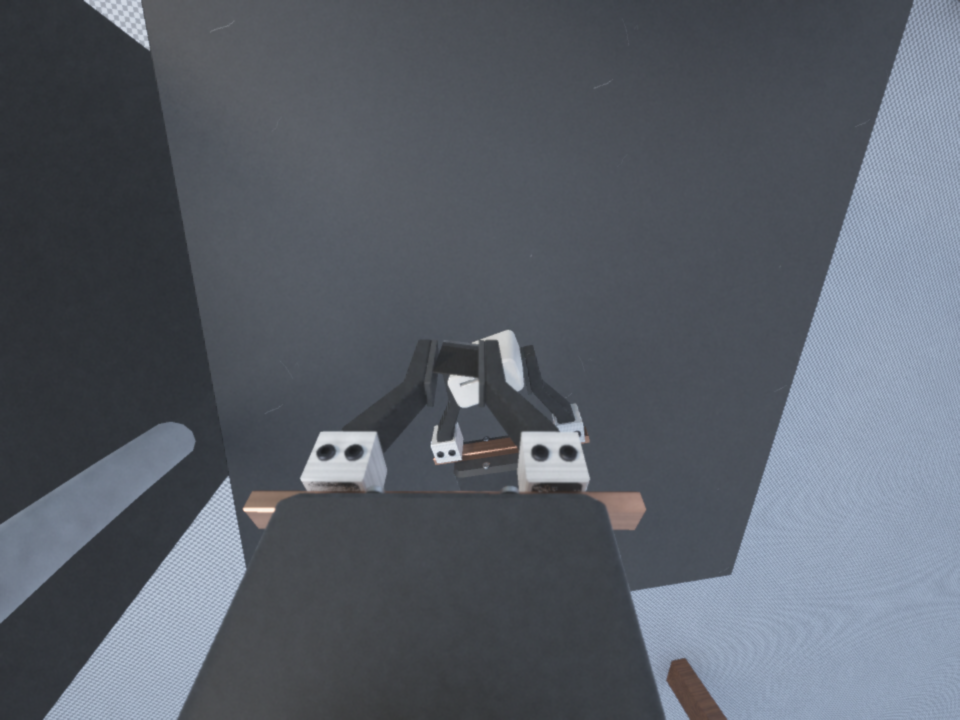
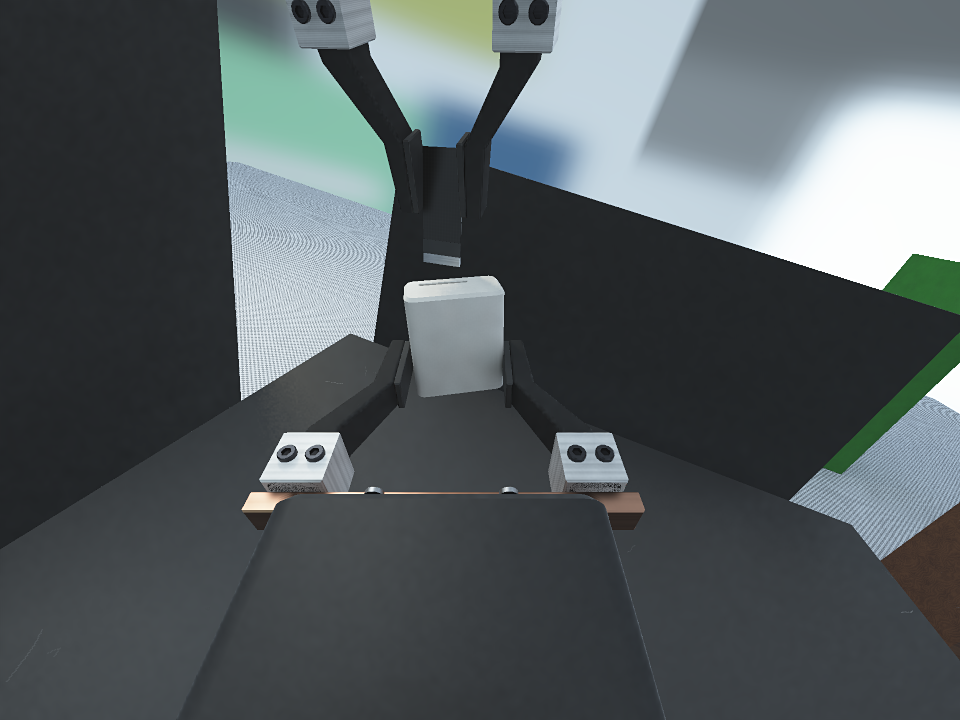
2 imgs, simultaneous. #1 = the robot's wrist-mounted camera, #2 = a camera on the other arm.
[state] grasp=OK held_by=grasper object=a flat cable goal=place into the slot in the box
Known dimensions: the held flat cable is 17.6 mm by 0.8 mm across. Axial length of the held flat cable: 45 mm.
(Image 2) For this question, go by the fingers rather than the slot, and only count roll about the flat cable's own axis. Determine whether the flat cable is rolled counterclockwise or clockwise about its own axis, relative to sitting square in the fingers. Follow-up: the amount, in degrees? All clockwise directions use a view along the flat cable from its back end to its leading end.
clockwise, 7 degrees

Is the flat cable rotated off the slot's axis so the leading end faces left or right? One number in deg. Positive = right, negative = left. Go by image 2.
-5

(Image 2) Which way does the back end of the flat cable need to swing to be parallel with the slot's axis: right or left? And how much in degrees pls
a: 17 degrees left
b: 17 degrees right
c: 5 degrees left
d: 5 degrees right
c

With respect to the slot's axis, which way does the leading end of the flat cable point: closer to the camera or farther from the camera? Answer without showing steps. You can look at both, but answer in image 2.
closer

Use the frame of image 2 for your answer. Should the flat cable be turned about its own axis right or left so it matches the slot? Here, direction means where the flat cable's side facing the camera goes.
right

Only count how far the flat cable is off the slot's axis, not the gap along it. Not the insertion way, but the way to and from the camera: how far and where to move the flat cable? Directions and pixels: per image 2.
22.1 mm closer to the camera

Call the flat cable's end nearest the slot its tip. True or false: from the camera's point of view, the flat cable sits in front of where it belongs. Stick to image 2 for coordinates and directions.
False
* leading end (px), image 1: [461, 342]
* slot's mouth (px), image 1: [476, 380]
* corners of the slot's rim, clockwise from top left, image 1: [459, 383], [492, 372], [493, 376], [460, 387]
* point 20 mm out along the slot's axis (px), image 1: [473, 399]
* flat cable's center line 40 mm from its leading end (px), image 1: [456, 370]
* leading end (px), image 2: [441, 264]
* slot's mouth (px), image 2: [443, 282]
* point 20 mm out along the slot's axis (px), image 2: [439, 230]
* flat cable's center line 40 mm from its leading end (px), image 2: [443, 161]
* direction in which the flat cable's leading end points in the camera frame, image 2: [-0.06, 0.88, 0.46]
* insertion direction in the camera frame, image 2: [0.02, 0.84, 0.53]
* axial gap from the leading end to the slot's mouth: 0.0006 m
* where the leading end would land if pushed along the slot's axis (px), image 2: [441, 265]
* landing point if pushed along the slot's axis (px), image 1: [461, 342]

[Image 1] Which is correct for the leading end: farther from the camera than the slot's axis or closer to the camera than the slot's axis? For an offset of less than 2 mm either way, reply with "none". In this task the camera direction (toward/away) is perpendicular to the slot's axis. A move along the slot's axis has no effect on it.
closer

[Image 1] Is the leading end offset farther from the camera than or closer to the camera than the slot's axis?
closer
